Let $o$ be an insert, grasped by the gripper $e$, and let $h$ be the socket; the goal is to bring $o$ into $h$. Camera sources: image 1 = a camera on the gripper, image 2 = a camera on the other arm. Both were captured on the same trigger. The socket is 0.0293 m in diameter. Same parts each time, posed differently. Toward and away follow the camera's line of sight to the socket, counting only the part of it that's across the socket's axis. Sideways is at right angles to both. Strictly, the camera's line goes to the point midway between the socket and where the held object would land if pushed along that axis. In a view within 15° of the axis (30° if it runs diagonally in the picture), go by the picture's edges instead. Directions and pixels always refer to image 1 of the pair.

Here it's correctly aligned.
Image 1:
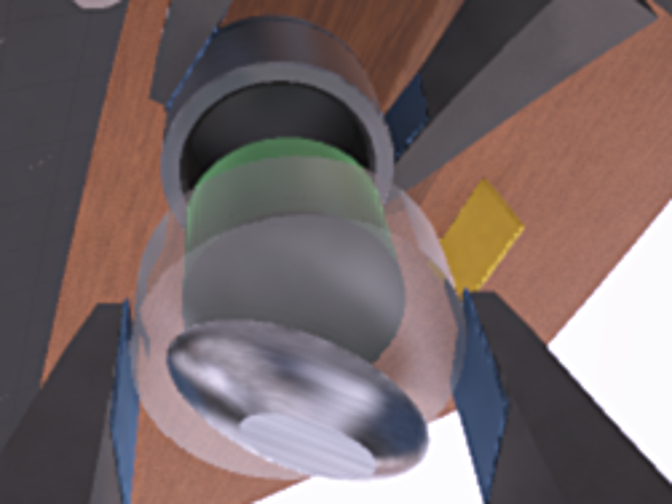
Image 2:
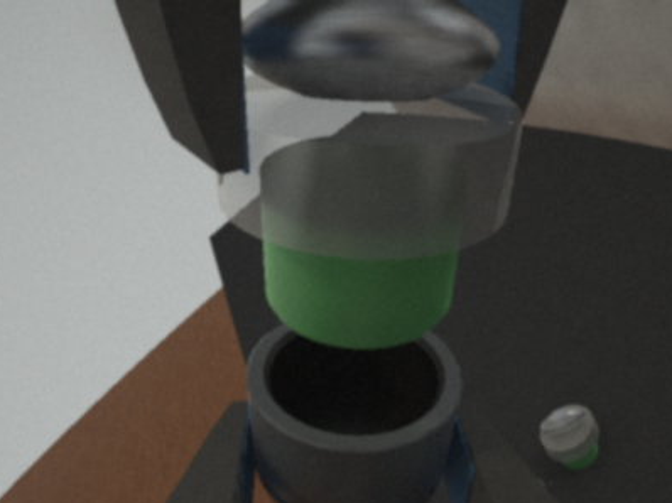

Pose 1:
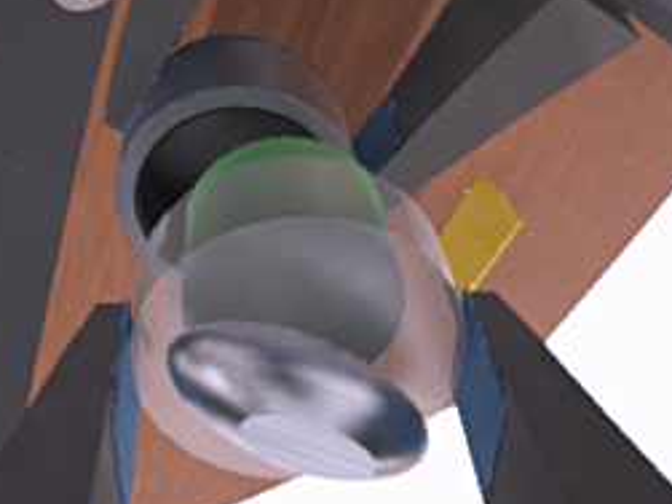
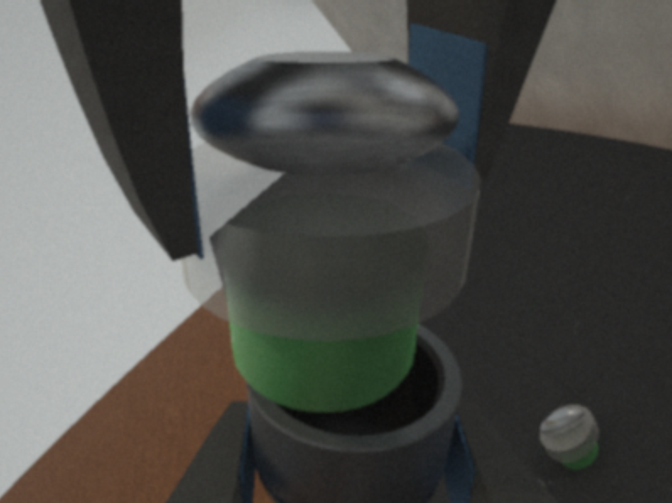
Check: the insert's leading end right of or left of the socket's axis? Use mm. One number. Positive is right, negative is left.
+7
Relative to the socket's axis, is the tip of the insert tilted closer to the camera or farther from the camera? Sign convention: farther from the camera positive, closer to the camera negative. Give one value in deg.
0
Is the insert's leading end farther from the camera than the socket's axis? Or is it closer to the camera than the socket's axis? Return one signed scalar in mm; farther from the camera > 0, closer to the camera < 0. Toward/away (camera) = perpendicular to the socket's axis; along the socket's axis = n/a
0
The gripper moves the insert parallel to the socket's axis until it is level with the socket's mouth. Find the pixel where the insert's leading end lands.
x=281, y=197

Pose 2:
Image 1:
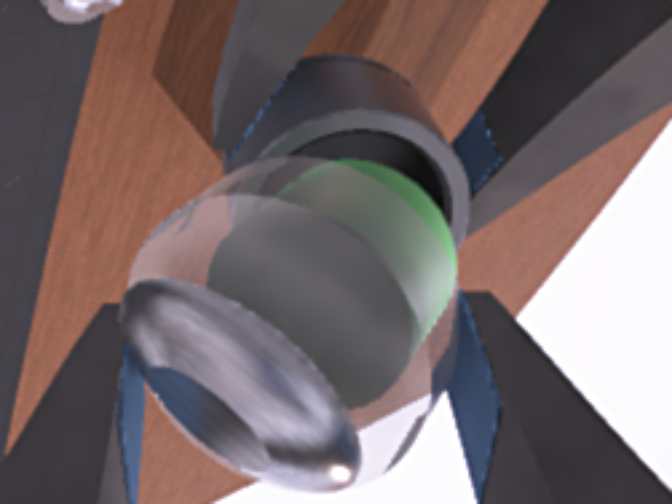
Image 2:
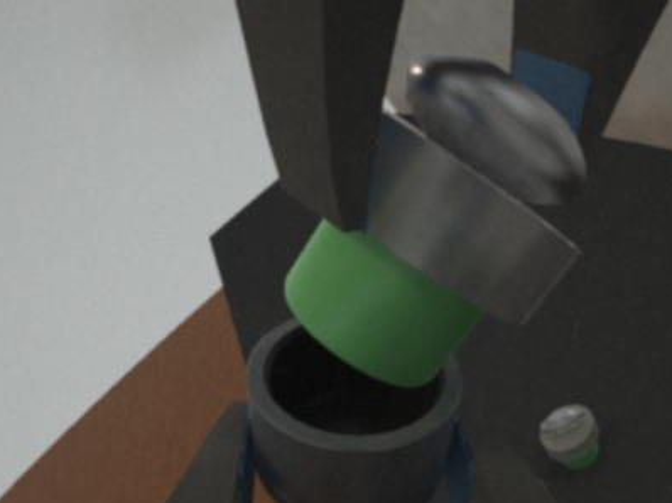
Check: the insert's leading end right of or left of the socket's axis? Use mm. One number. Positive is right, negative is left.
0
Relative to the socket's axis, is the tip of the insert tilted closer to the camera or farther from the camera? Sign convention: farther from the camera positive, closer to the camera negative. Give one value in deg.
+19
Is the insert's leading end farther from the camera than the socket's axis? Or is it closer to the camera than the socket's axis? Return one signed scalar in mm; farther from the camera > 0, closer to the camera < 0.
0
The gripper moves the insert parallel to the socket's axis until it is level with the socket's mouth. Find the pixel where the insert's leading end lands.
x=353, y=220

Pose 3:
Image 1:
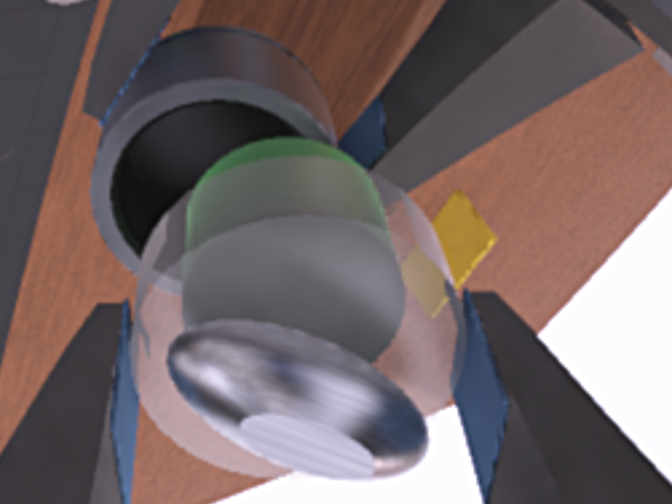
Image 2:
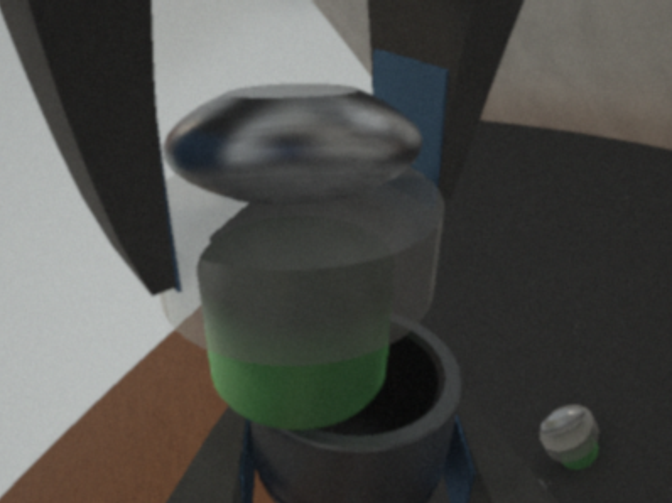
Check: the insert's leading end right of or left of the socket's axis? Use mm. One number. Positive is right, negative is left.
+9
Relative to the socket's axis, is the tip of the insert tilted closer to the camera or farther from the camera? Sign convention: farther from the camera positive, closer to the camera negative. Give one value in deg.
0
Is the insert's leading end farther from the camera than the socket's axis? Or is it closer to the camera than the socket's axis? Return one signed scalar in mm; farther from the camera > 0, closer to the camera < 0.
+3
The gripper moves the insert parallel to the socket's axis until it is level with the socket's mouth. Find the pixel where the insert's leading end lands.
x=283, y=214

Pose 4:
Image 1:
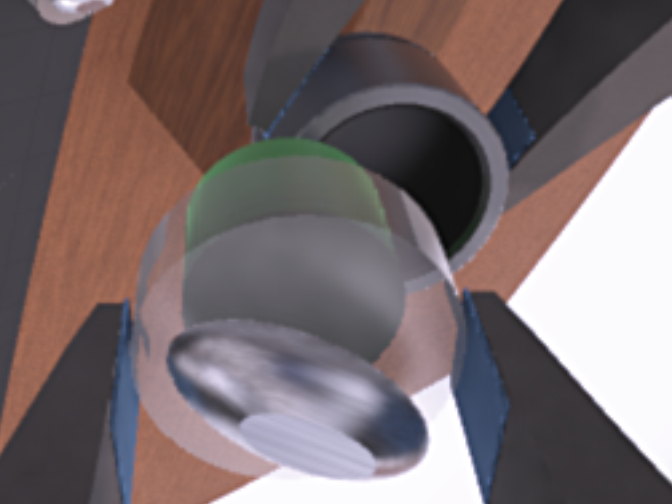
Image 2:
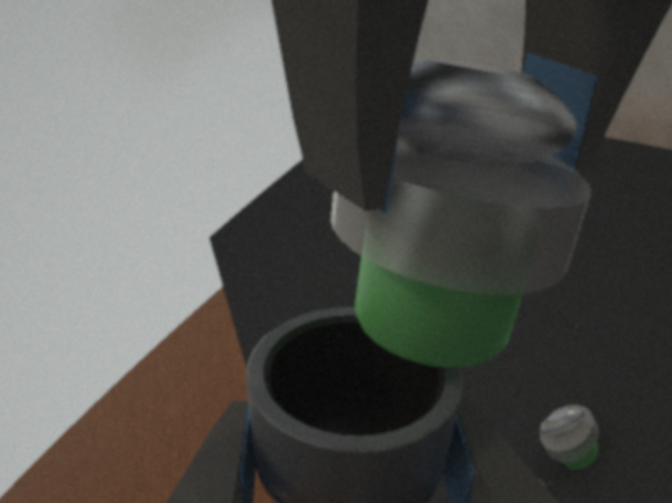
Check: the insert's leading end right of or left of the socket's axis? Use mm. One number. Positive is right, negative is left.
-16
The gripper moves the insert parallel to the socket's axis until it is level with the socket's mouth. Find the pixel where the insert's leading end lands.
x=280, y=210

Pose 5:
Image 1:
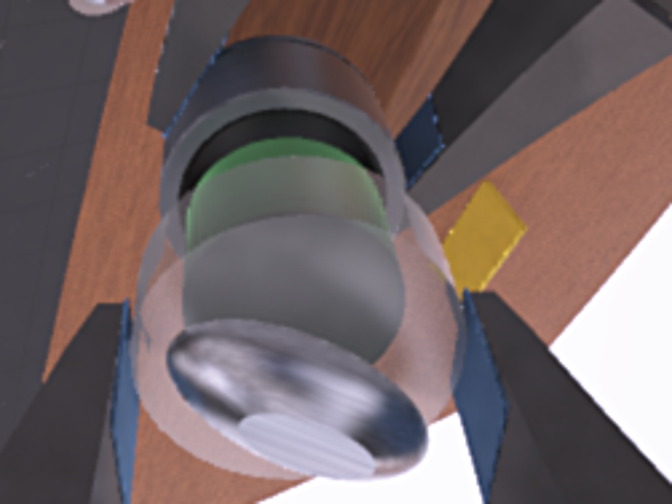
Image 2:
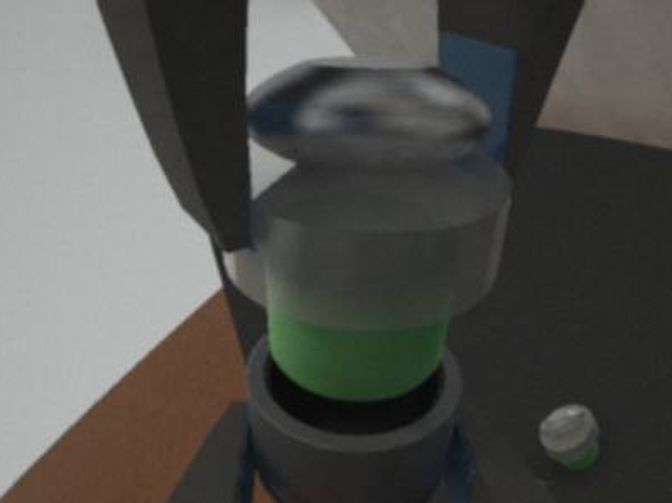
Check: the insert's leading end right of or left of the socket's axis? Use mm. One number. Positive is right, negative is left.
0
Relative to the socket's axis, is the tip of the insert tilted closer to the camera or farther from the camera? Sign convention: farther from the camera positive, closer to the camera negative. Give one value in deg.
0
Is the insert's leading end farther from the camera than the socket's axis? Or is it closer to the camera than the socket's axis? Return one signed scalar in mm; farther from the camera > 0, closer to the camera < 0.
0
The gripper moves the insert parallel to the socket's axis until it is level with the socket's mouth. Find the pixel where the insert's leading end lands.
x=282, y=203
